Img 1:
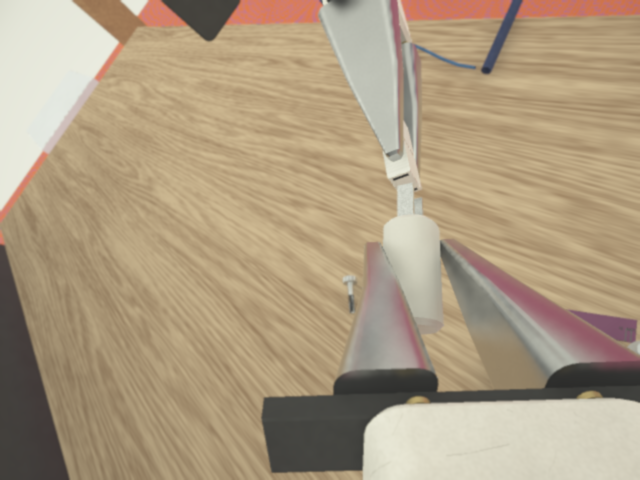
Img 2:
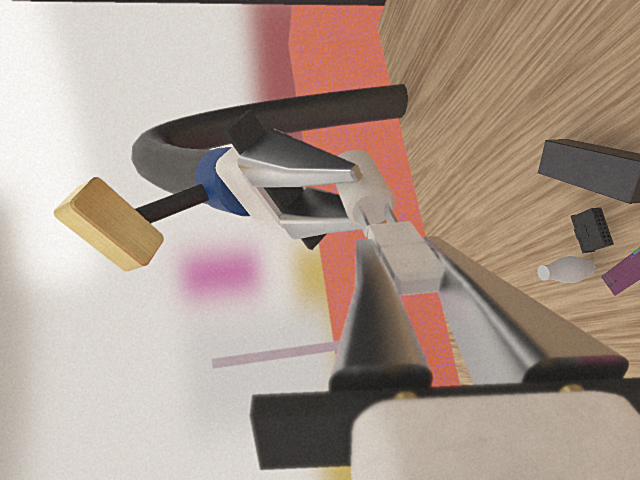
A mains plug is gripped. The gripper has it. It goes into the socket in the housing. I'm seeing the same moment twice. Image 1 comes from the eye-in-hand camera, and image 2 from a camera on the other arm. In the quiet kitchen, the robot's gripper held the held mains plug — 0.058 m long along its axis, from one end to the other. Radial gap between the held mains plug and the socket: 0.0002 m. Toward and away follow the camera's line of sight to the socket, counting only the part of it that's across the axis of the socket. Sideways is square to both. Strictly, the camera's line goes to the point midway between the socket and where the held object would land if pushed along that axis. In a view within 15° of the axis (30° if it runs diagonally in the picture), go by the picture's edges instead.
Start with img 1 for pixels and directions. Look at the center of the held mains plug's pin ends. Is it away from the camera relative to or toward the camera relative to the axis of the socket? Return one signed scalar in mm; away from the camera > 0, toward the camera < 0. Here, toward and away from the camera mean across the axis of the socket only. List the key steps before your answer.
Img 1: tip at [410, 192], socket at [405, 184]
Img 2: tip at [382, 230], socket at [388, 232]
Let g be the gap along the axis, d the offset away from img 1's camera, and s the offset to the right in img 1
s ≈ 1.4 mm
In img 1 it looks 3.6 mm out along the axis: 0.84 g + 0.54 d = 3.6
In img 2 it looks -1.7 mm across the axis (right is positive): 0.95 d - 0.33 s = -1.7
Solving: g = 5.1 mm, d = -1.3 mm
Final answer: -1.3

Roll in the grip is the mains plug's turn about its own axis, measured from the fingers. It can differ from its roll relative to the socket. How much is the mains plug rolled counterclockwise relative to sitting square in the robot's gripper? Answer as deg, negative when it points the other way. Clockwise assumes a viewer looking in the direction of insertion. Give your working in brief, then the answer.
Across its tip, its midline runs from [403, 193] to [417, 190]
Square in the fingers, that would run from [402, 191] to [418, 192]
So it's rolled about 29° counterclockwise
Final answer: 29

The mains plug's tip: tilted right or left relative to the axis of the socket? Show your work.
Tip at [410, 192]
50 mm back along its center line: [412, 309]
If it were straight, that would be at [435, 307]
The difference has a component of 22.7 px left
At about 2.82 px/mm, that's 22.7 / 2.82 = 8.0 mm
Its back end leans asin(8.0 / 50) = 9° that way, so its tip points right
Final answer: Right
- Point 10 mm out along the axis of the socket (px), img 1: [409, 204]
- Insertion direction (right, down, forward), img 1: [-0.07, -0.90, 0.43]
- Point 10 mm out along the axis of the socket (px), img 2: [381, 221]
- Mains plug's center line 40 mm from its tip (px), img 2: [359, 182]
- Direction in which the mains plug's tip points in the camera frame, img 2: [0.16, 0.64, -0.75]
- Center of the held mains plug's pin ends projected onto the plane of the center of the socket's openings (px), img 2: [385, 236]
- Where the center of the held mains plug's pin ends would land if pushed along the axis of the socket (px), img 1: [408, 181]

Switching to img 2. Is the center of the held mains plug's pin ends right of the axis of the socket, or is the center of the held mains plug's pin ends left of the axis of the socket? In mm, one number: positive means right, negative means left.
-1.7
